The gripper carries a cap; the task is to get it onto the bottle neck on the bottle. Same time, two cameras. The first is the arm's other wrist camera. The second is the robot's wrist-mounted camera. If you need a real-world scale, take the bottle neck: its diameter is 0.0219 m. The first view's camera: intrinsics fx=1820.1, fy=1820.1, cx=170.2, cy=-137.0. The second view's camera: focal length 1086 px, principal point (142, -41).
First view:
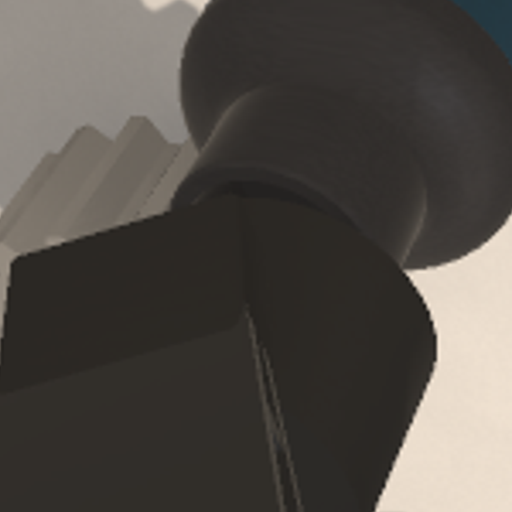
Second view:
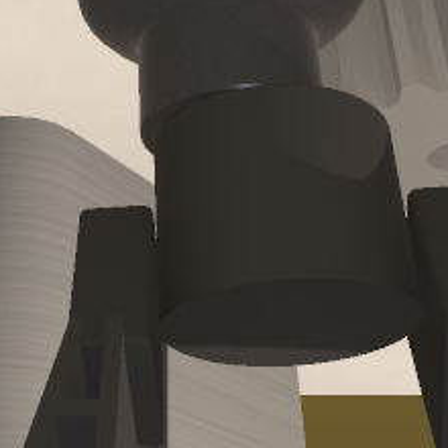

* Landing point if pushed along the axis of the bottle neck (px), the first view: (309, 290)
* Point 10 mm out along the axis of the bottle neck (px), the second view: (240, 215)
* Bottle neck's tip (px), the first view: (273, 256)
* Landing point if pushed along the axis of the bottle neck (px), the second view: (268, 122)
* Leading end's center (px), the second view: (270, 142)
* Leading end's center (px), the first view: (299, 309)
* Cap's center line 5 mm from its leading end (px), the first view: (279, 347)
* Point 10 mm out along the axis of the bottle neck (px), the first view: (232, 331)
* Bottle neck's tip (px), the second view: (234, 134)

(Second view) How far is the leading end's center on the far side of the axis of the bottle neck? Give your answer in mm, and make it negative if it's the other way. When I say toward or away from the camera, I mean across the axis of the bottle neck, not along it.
-2.2

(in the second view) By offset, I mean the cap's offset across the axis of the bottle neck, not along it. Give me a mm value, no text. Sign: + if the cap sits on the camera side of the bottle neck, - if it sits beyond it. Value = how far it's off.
2.2

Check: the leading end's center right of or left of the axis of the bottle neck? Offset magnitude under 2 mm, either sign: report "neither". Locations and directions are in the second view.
Right

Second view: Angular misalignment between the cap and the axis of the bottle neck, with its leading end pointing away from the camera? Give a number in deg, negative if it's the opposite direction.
0
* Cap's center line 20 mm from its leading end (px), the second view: (289, 319)
